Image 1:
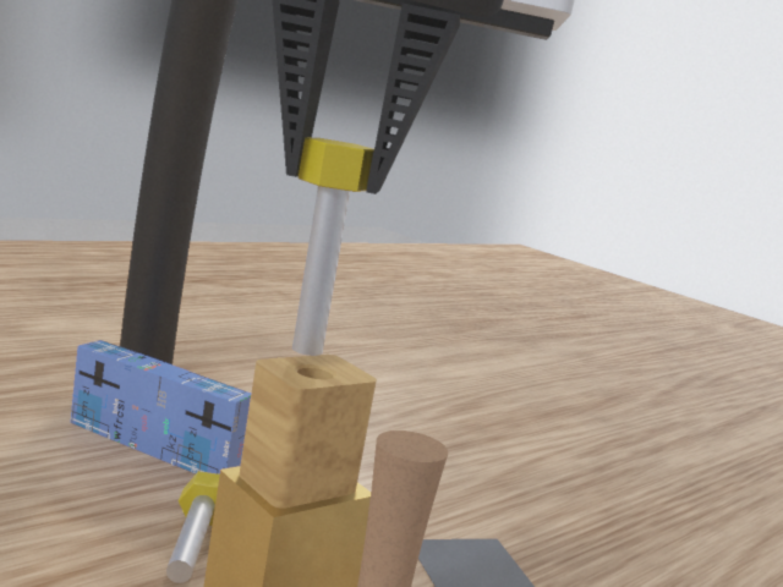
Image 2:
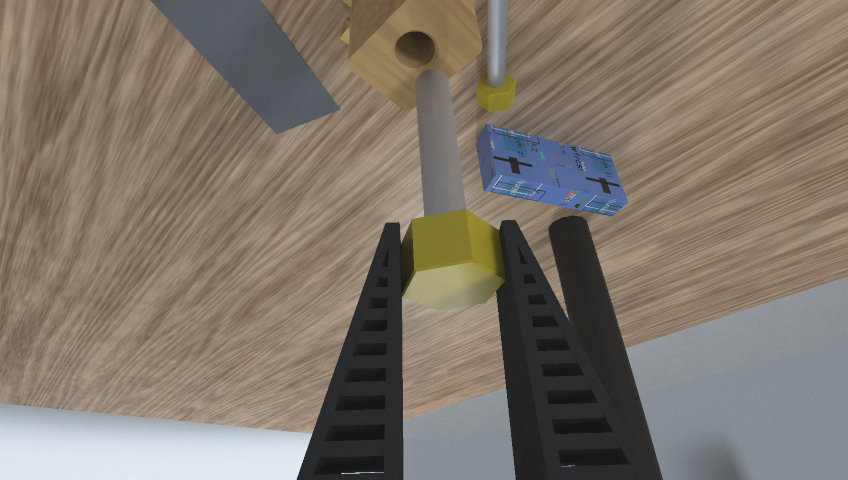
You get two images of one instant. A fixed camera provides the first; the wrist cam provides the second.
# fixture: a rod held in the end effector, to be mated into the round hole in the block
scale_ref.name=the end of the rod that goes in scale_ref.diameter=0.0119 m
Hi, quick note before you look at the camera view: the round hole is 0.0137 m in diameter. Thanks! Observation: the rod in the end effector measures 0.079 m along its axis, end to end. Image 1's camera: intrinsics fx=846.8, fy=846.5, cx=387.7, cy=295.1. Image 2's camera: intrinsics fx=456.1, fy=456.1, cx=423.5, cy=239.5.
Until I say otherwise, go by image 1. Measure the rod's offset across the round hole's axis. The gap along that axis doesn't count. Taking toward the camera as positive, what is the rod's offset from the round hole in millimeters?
-9.9 mm

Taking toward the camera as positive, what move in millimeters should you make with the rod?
9.9 mm

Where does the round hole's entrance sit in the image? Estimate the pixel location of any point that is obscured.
(315, 371)

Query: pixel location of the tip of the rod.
(307, 350)

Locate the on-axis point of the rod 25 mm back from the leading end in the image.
(317, 287)

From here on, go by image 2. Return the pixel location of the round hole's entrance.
(414, 52)

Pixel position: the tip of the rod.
(432, 83)

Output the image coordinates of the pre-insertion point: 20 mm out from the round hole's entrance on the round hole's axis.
(417, 91)

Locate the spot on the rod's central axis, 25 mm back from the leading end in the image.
(437, 134)

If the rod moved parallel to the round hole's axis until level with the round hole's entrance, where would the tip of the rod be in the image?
(431, 75)

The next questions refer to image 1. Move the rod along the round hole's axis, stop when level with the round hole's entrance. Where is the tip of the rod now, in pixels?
(305, 361)
